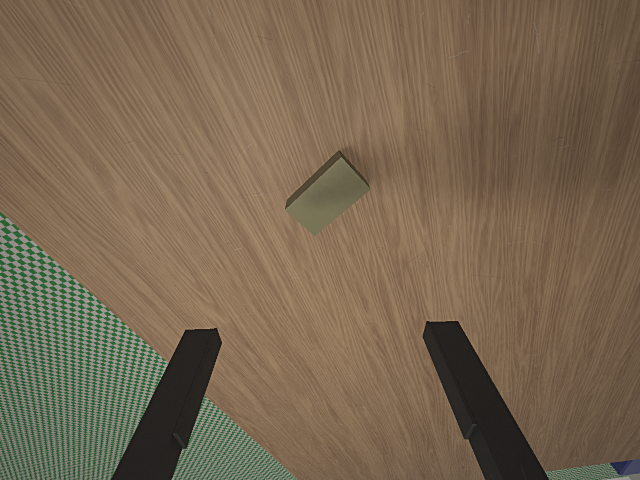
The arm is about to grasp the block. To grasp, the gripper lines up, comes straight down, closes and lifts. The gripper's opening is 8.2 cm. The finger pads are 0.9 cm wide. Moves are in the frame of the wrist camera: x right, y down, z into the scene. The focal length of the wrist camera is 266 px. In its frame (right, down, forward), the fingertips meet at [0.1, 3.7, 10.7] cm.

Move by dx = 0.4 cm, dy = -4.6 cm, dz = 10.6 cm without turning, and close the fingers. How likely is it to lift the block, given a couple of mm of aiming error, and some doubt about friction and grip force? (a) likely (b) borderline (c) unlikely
c
